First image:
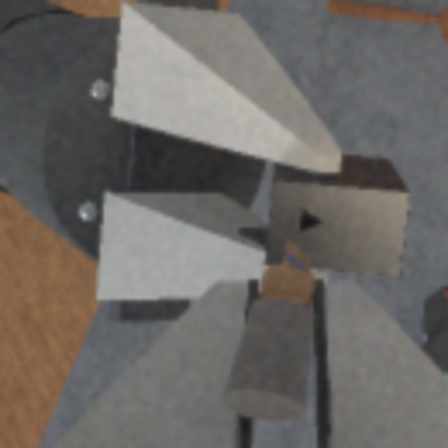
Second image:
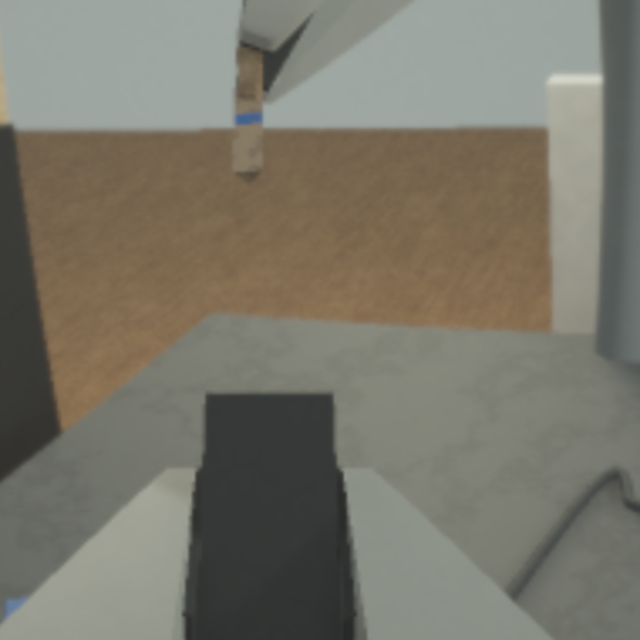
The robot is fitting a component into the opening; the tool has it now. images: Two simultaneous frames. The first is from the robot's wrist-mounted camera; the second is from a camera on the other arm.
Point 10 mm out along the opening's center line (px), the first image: [308, 230]
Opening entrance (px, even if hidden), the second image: [261, 415]
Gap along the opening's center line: 42 mm
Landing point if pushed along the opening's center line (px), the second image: [245, 407]
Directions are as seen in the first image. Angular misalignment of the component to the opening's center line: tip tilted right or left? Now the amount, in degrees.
Right, 2°
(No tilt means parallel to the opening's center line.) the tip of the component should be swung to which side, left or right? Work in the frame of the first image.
left
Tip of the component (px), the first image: [294, 254]
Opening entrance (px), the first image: [308, 220]
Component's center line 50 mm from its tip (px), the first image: [276, 344]
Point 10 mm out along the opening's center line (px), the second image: [261, 355]
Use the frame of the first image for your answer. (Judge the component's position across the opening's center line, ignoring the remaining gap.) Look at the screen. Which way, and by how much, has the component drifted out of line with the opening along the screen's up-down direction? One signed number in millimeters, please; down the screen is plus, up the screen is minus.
-3 mm
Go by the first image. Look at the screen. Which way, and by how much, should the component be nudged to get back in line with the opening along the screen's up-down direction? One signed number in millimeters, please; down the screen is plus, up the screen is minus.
+3 mm
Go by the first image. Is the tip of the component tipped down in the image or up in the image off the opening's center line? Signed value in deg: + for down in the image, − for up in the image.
1
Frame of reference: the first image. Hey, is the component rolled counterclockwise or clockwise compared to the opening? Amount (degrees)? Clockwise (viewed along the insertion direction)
Can't tell exactly from this view: probably between 23° clockwise and 10° counterclockwise. A closer look or another angle would help.
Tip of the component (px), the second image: [248, 176]
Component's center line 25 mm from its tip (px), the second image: [249, 63]
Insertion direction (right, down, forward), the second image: [0.00, 0.75, -0.66]
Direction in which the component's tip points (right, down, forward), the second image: [0.00, 0.77, -0.63]
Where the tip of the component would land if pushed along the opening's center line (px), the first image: [294, 208]
